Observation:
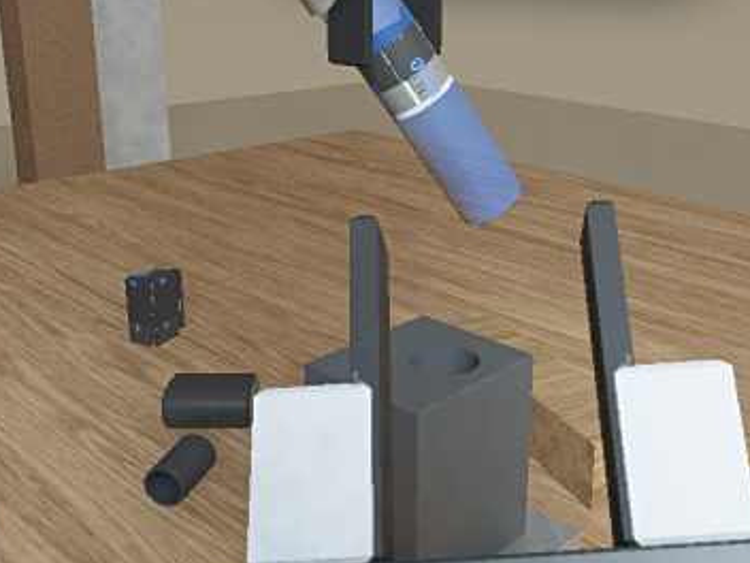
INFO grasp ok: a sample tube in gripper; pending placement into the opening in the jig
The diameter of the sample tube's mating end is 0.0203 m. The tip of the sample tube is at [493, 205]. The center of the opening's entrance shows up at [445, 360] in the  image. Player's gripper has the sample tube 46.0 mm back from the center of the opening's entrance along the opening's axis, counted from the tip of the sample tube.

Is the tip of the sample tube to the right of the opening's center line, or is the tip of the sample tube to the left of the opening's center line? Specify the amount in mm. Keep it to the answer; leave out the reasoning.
13 mm right
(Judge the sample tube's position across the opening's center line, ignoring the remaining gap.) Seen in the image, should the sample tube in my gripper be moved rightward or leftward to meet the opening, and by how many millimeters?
Leftward, 13 mm
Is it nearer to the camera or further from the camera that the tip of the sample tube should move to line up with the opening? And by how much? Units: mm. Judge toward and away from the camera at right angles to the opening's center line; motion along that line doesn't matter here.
10 mm nearer
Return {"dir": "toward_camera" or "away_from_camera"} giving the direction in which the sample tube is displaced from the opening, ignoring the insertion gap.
{"dir": "away_from_camera"}
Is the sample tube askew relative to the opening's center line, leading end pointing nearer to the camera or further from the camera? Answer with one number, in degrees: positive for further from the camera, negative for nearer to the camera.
13
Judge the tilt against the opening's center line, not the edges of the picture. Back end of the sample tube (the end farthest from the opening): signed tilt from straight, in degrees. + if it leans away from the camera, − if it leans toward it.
-13°
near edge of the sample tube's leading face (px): [497, 218]
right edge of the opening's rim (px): [480, 361]
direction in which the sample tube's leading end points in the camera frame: [0.52, 0.75, 0.42]
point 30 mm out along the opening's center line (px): [446, 266]
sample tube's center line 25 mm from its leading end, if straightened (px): [496, 121]
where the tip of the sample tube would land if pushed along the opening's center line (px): [489, 347]
